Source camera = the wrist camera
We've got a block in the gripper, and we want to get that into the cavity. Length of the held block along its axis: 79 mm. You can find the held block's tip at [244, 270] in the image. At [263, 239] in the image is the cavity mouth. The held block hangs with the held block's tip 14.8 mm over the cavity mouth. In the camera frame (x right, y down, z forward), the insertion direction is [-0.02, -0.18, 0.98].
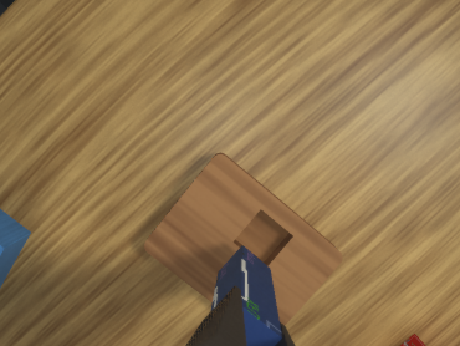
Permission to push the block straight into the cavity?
Not yet. Tilt the block's back end 2 deg right, pivoting on its tip. Shift the block 10.1 mm right and 11.7 mm up in the image. Then slide it straight in.
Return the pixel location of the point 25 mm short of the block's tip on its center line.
[244, 287]
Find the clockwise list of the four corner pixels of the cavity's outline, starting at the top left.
[260, 209], [293, 236], [265, 268], [233, 242]
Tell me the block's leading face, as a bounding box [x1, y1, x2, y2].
[218, 244, 270, 294]
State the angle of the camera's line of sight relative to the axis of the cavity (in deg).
14
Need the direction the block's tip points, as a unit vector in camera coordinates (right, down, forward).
[0.02, -0.18, 0.98]
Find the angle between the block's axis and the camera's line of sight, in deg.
17
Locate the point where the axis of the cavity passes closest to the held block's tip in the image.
[265, 246]
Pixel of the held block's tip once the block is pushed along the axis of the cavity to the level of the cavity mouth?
[243, 261]
